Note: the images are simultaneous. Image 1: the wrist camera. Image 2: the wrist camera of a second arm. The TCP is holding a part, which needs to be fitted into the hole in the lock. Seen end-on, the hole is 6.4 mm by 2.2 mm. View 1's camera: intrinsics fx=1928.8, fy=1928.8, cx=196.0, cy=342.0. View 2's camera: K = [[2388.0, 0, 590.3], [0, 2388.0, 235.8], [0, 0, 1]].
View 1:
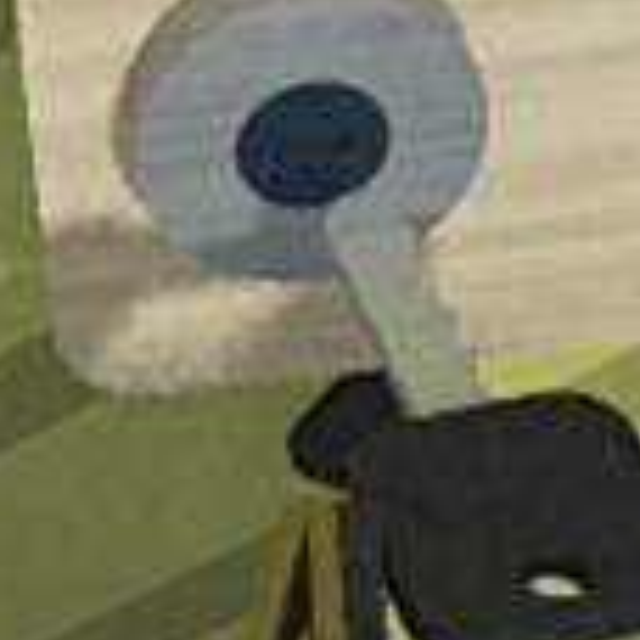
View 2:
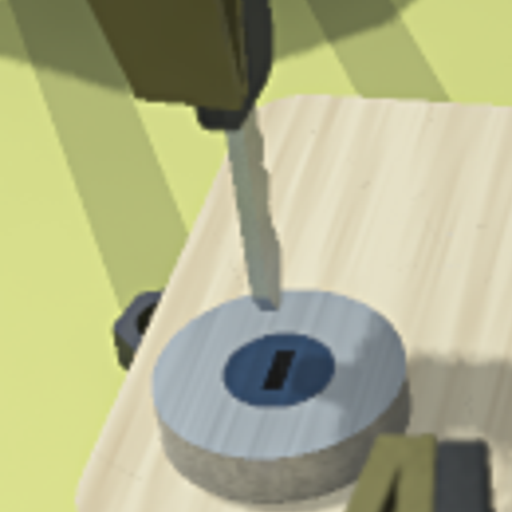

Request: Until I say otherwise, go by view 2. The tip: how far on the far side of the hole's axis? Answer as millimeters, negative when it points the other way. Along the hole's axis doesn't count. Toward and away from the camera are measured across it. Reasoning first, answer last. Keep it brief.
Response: View 2: tip at (271, 305), hole at (279, 370)
View 1: tip at (351, 205), hole at (312, 146)
Let g be the gap along the axis, d the offset away from view 2's camera, and s the offset to the right in view 2
s ≈ 0.2 mm
In view 2 it looks 6.8 mm out along the axis: 0.76 g + 0.65 d = 6.8
In view 1 it looks 1.5 mm across the axis (right is positive): 0.99 d + 0.13 s = 1.5
Solving: g = 7.7 mm, d = 1.5 mm
=> 1.5

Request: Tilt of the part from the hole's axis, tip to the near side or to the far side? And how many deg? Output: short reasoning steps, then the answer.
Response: Tip at (271, 305)
20 mm back along its center line: (246, 140)
If it were straight, that would be at (248, 154)
The difference has a component of 15.4 px to the far side
At about 5.75 px/mm, that's 15.4 / 5.75 = 2.7 mm
Its rear end leans asin(2.7 / 20) = 8° that way, so its tip points to the near side
=> Near side, 8°

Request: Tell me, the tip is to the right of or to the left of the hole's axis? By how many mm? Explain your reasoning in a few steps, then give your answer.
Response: Tip at (271, 305), hole at (279, 370)
Gap along the axis ≈ 7.7 mm
Pushed straight in, it lands at (279, 360)
Its miss has a component of 1.9 px right
Scale that way ≈ 9.37 px/mm
Offset = 1.9 / 9.37 = 0.2 mm
=> Right, 0.2 mm

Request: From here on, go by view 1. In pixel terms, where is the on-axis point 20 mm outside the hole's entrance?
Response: (362, 323)

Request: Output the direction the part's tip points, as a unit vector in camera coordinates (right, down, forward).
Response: [-0.25, -0.63, 0.74]

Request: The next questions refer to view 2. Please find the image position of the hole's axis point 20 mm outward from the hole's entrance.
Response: (257, 224)

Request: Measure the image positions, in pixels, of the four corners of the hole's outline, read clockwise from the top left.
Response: (276, 349), (296, 351), (281, 390), (261, 389)

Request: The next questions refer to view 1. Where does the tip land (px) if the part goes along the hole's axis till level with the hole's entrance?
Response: (332, 141)
